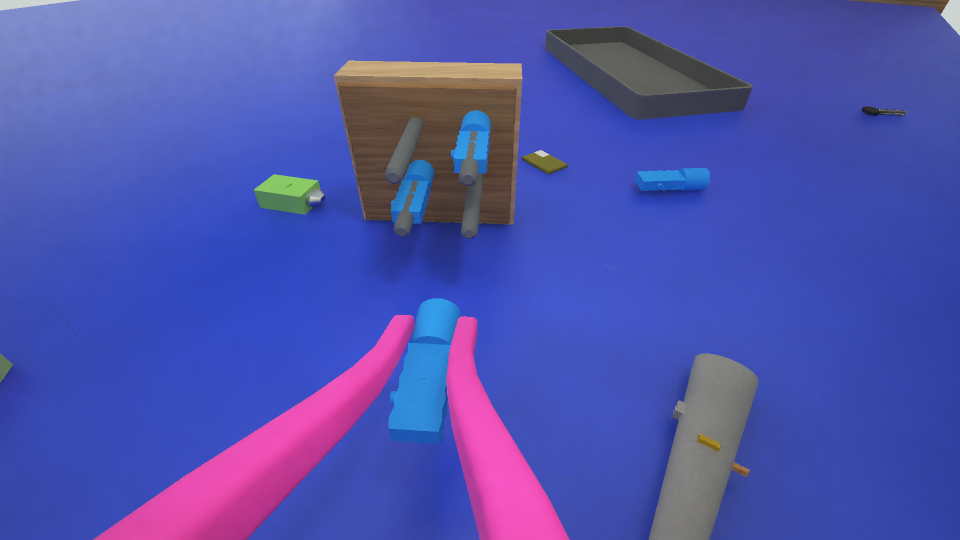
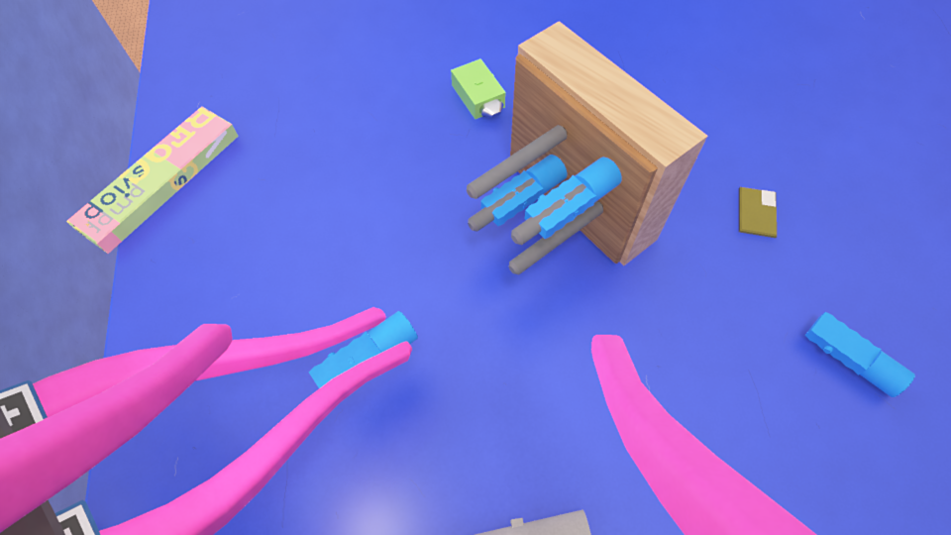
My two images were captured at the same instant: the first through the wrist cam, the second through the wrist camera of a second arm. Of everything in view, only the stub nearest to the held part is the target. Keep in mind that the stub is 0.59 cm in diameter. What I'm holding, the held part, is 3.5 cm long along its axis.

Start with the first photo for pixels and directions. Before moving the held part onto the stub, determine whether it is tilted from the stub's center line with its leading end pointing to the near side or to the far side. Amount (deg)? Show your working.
If it were straight, the held part would be seen about 47° from end-on
It's seen about 48° from end-on
Its rear end leans 48 - 47 = 1° to the far side, so its leading end points to the near side
=> 1° to the near side
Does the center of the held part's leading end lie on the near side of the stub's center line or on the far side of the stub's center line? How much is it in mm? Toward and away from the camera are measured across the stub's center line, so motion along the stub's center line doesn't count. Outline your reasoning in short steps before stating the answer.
The first photo: leading end at [439, 312], stub at [468, 234]
The second photo: leading end at [408, 324], stub at [511, 269]
Let g be the gap along the axis, d the offset away from the first photo's camera, and s the offset to the right in the first photo
s ≈ -5.1 mm
In the first photo it looks 21.8 mm out along the axis: 0.59 g + 0.81 d + 0.02 s = 21.8
In the second photo it looks 38.8 mm out along the axis: 0.94 g + 0.33 d - 0.07 s = 38.8
Solving: g = 42.2 mm, d = -3.7 mm
=> 3.7 mm to the near side
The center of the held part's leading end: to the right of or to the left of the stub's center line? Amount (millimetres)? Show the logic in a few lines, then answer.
Leading end at [439, 312], stub at [468, 234]
Gap along the axis ≈ 42.0 mm
Pushed straight on, it lands at [455, 223]
Its miss has a component of 14.9 px left
Scale that way ≈ 2.91 px/mm
Offset = 14.9 / 2.91 = 5.1 mm
=> 5.1 mm left
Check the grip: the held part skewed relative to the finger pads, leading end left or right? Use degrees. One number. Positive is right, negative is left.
+1
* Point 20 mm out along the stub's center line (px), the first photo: [464, 271]
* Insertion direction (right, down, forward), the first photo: [0.05, -0.65, 0.76]
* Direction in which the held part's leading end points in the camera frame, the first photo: [0.07, -0.67, 0.74]
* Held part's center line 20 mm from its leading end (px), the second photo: [358, 359]
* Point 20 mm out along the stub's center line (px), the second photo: [468, 301]
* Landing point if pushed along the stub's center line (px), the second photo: [504, 255]
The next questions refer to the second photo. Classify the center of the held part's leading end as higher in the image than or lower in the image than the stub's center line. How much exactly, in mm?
5.8 mm higher
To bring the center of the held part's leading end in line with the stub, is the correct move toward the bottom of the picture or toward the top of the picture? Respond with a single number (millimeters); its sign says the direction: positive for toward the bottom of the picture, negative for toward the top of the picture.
+5.8
